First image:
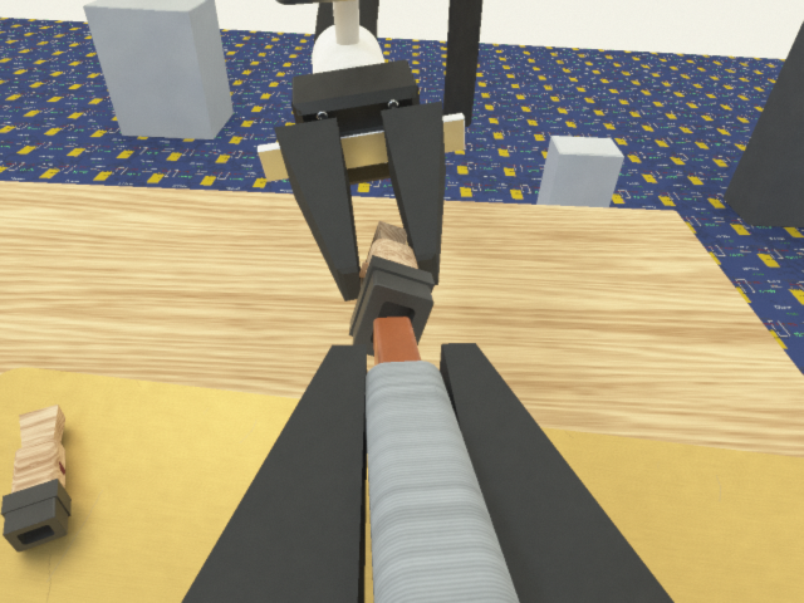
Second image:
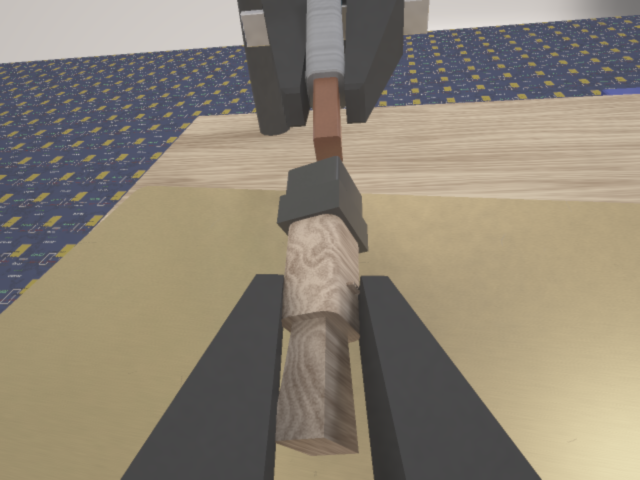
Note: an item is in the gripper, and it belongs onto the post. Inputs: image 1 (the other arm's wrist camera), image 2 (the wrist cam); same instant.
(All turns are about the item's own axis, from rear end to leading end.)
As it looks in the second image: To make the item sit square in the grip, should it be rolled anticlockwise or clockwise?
Clockwise

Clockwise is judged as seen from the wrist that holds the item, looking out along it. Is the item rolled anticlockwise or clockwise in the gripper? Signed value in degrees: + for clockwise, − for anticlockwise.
-28

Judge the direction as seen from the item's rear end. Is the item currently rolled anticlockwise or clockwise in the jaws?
Anticlockwise
